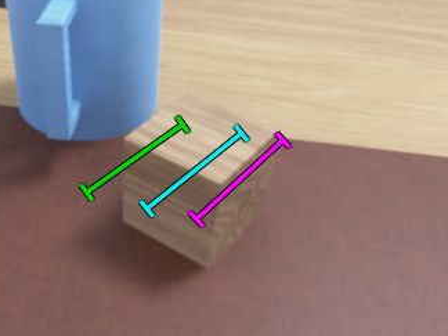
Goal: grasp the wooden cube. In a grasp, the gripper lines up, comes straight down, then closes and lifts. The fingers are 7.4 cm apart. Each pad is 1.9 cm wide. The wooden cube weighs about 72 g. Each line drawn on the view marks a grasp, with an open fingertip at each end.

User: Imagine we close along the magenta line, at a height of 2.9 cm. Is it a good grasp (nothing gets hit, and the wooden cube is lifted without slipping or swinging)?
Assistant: Yes.
